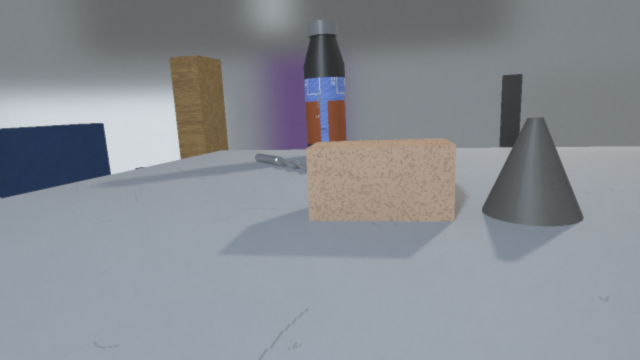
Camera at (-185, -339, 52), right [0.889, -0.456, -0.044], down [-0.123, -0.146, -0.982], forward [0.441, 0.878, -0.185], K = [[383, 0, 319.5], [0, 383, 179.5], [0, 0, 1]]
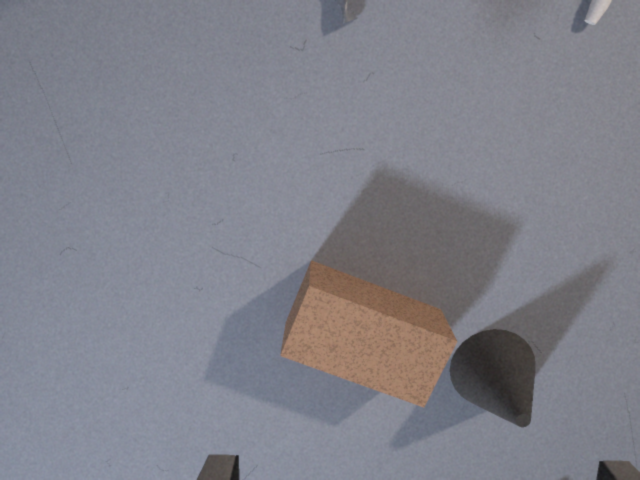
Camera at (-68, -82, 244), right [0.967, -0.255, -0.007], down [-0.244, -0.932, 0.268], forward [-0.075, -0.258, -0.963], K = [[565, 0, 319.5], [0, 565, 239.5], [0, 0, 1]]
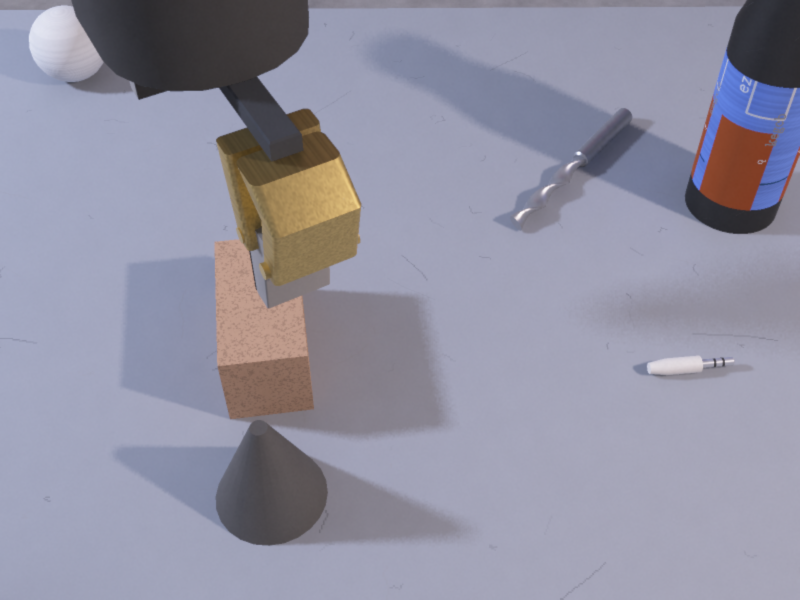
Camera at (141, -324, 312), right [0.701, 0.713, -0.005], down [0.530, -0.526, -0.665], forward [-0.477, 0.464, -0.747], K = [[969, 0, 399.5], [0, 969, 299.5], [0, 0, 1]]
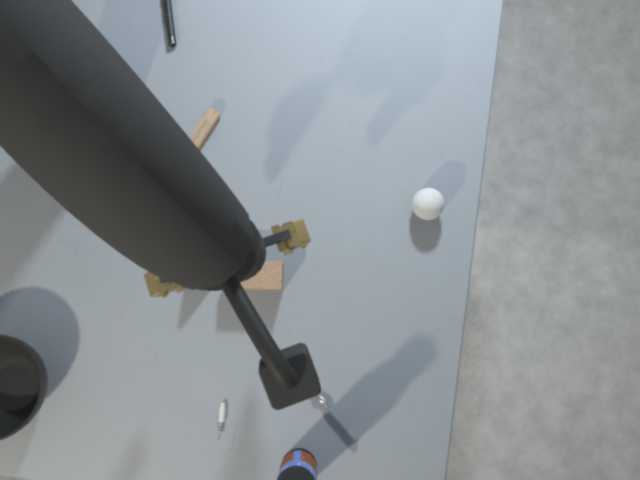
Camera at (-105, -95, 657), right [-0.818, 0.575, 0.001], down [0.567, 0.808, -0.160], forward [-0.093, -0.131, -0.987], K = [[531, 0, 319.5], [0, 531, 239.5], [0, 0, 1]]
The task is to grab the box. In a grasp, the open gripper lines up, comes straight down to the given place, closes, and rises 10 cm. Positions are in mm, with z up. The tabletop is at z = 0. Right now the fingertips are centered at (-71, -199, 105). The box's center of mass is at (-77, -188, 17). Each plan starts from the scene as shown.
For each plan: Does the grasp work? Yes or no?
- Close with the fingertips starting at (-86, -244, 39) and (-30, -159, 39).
No
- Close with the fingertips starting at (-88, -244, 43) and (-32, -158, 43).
No
